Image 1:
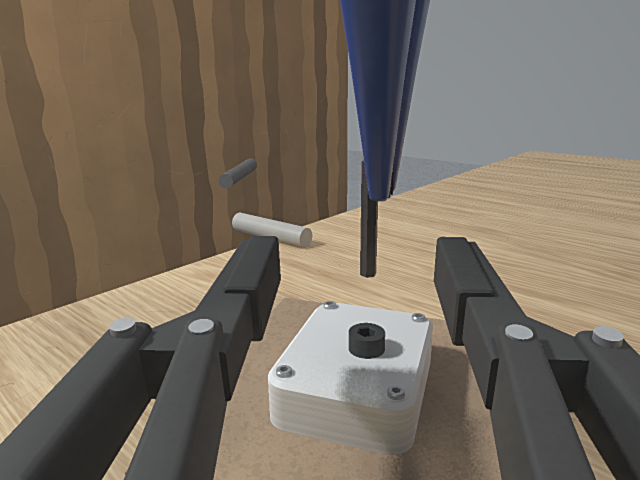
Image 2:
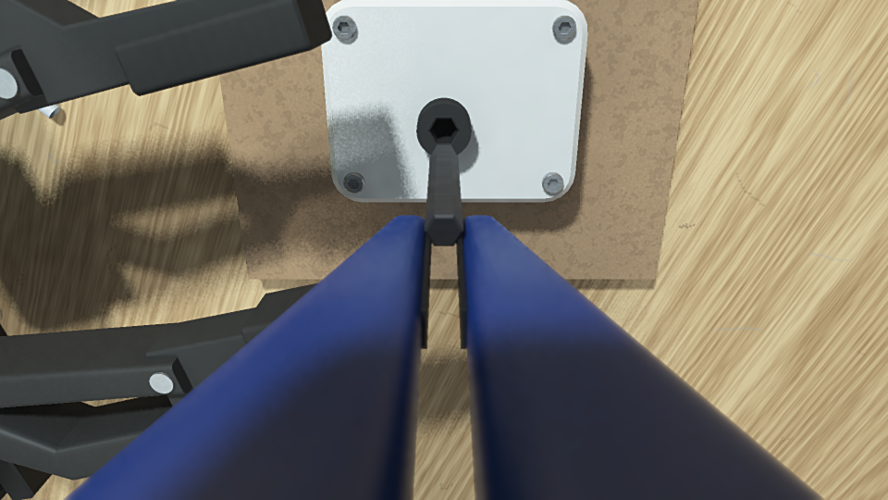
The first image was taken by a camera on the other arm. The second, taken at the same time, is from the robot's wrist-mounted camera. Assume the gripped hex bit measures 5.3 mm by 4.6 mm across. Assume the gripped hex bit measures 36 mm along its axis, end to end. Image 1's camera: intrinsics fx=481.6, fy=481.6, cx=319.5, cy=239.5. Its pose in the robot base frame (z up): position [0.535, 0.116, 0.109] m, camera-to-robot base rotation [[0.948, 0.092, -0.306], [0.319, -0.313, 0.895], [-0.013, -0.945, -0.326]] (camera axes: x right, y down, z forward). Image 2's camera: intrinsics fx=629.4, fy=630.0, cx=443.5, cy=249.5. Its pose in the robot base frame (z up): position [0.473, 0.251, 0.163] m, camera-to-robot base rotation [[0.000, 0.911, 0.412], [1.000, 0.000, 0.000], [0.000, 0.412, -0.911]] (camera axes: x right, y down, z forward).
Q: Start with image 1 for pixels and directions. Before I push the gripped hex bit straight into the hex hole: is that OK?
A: Yes. It's lined up and straight, so guide it straight in.
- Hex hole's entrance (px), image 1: [366, 331]
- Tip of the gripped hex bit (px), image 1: [368, 275]
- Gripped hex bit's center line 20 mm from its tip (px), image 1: [369, 212]
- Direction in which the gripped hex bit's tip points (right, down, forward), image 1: [0.01, 0.95, 0.33]
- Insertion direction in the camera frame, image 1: [0.01, 0.95, 0.33]
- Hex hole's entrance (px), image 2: [444, 131]
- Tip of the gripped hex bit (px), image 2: [444, 157]
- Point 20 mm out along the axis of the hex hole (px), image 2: [444, 157]
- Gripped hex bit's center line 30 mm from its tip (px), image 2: [444, 216]
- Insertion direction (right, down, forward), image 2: [0.00, -0.41, 0.91]
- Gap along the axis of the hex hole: 19.8 mm
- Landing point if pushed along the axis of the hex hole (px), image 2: [444, 131]
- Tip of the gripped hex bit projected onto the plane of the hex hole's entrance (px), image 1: [366, 331]

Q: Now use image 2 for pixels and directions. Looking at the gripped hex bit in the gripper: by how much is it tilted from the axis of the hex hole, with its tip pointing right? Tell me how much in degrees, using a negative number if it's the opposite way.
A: 0

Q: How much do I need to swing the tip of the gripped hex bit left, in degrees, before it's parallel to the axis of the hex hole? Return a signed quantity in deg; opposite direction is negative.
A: 0
